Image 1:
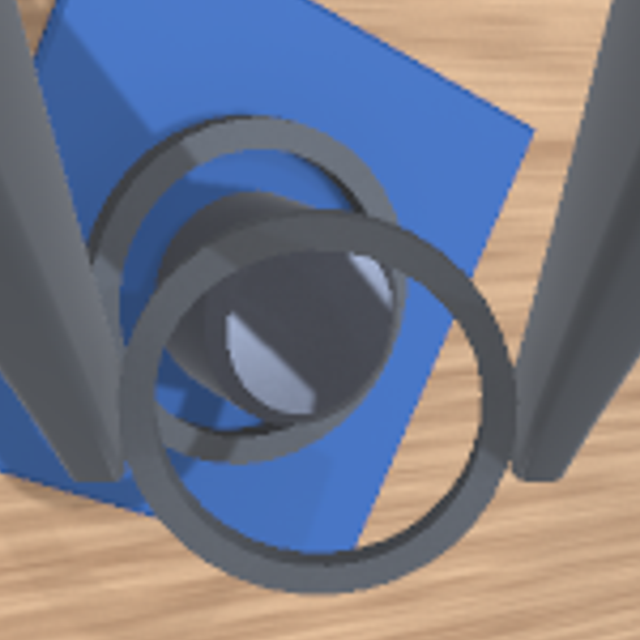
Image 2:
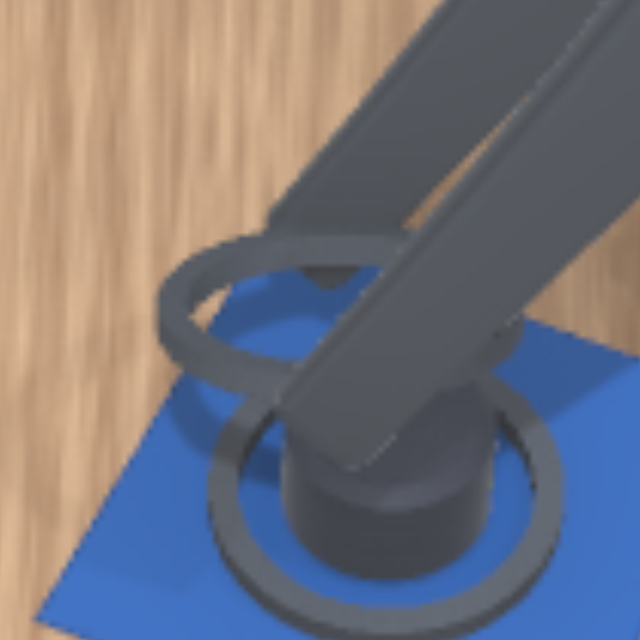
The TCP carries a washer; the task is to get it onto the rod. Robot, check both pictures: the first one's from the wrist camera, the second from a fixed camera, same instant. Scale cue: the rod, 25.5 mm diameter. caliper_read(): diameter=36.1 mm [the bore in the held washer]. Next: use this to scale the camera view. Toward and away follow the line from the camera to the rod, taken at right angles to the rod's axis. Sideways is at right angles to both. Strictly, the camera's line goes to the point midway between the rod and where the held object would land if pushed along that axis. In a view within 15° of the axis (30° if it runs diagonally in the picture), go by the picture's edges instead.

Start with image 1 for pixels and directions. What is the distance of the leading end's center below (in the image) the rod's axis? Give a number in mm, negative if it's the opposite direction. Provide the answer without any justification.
7.5
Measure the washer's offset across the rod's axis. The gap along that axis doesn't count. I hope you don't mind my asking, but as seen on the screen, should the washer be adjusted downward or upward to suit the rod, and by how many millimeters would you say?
Upward, 7.5 mm
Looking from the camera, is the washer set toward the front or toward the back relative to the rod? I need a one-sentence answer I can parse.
It is set toward the front.
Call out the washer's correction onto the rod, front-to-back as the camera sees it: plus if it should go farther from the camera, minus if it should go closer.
+0.9 mm
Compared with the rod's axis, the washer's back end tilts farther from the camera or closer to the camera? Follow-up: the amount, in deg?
24° closer
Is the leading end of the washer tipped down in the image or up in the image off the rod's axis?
Up
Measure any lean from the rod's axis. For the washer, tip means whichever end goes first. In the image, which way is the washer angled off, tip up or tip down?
Tip up
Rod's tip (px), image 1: (312, 324)
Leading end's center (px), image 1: (319, 403)
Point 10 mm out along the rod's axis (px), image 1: (353, 345)
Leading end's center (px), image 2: (340, 327)
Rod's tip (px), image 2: (390, 412)
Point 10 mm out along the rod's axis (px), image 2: (392, 362)
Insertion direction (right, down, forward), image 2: [-0.04, 0.67, 0.74]
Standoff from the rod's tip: 10.8 mm
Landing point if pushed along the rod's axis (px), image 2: (339, 381)
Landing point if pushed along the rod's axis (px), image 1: (276, 379)
